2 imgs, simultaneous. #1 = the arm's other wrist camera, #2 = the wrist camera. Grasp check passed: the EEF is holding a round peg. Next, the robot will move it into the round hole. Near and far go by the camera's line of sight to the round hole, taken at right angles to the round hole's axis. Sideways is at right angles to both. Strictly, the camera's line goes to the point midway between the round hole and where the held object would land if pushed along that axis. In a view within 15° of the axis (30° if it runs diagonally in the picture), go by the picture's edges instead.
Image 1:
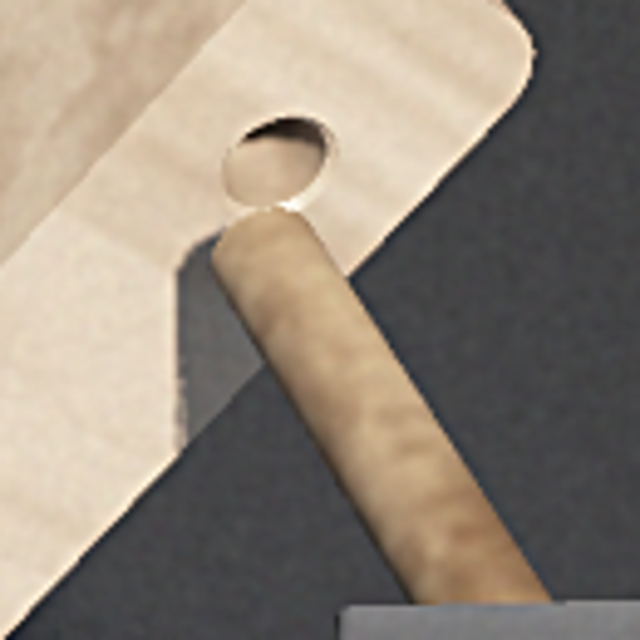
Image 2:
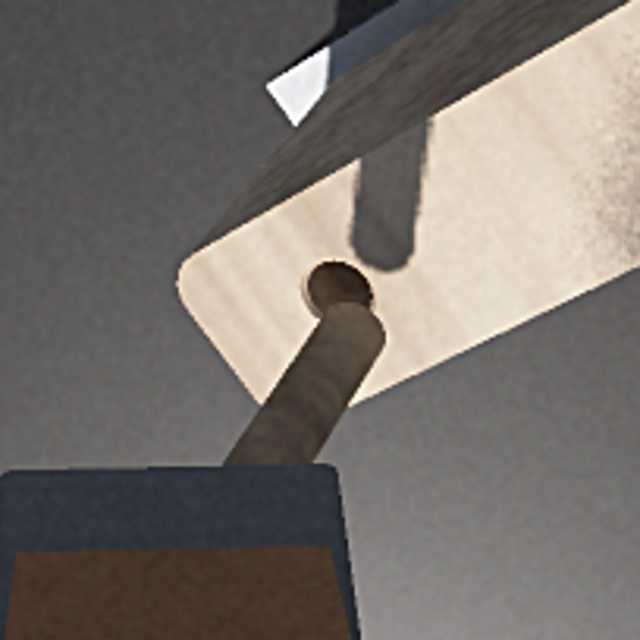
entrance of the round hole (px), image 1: (278, 168)
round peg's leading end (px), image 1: (261, 251)
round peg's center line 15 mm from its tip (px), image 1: (395, 467)
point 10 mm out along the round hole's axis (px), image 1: (364, 301)
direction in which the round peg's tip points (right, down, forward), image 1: [-0.43, -0.61, 0.67]
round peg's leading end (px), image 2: (353, 332)
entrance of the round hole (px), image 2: (338, 294)
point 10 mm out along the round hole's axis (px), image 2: (292, 360)
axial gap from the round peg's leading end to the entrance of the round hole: 4.8 mm
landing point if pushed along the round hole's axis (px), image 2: (373, 300)
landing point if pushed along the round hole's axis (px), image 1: (222, 188)

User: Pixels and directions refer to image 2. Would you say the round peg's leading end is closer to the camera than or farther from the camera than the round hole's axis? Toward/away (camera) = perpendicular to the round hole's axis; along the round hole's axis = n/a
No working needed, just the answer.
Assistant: closer

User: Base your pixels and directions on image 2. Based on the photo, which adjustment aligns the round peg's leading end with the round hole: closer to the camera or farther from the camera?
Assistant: farther
